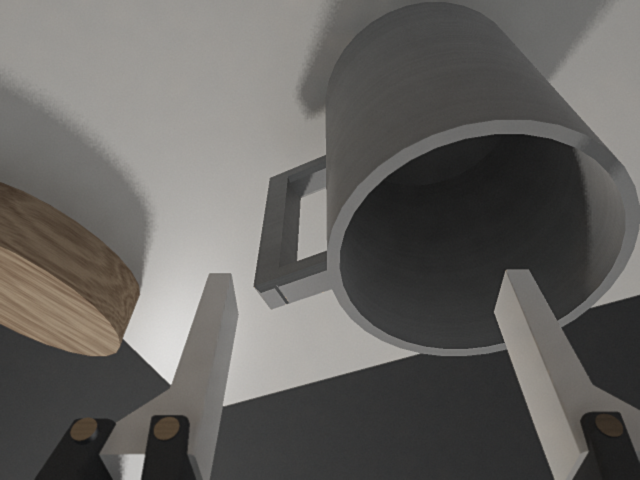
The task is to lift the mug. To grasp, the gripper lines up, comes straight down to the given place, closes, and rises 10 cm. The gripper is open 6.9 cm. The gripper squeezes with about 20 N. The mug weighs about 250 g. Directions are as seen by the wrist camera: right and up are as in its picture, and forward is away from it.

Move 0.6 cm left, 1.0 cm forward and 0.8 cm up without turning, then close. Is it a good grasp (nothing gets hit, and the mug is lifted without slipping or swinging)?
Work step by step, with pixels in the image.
Open fingertips: (221, 261) and (467, 258)
Their height above the table: 9.8 cm
Way in: clear.
The fingers overlap it by 0.3 cm from their tips.
Width at the pads: 0.4 cm
Once gripped, the pads press on it about 5° from head-on.
Weight: about 250 g
Center of mass: (424, 161), 3.4 cm horizontally from the middle of where it's gripped
The pads can hold that.
Answer: Yes.

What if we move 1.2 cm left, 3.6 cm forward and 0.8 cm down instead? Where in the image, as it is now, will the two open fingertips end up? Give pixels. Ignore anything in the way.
(215, 307) and (423, 305)

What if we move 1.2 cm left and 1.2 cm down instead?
(188, 339) and (452, 336)
